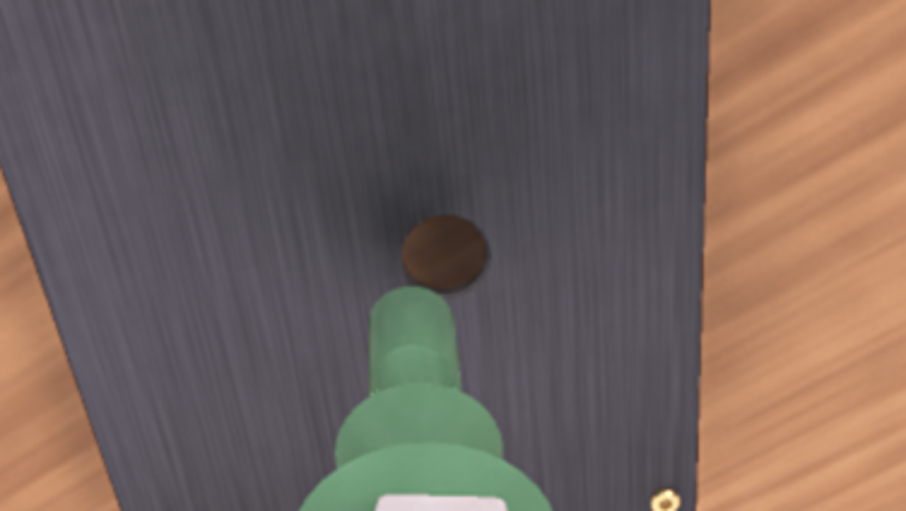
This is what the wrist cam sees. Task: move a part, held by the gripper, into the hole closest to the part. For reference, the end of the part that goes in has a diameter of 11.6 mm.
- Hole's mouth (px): (445,257)
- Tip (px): (411,323)
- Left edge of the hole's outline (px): (402,260)
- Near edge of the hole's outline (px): (442,217)
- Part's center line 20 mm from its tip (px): (416,406)

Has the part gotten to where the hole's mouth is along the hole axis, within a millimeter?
No
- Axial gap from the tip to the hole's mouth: 12 mm
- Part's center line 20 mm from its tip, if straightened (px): (416,406)
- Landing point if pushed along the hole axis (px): (408,281)

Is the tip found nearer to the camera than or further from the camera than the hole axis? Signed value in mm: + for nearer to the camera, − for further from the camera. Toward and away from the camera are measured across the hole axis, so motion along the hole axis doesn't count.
-3
